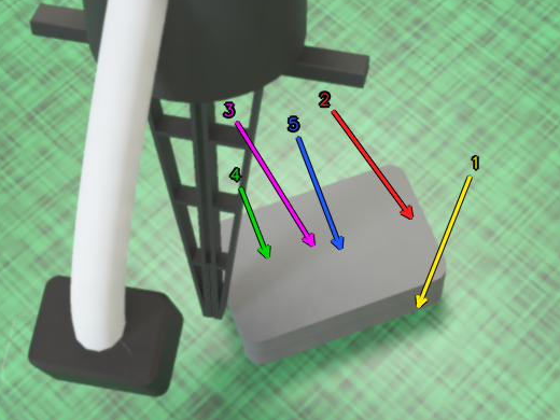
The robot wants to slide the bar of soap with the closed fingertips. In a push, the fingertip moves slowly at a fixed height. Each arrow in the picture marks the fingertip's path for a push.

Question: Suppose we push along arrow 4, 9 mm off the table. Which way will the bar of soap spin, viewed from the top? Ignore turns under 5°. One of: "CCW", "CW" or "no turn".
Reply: CCW
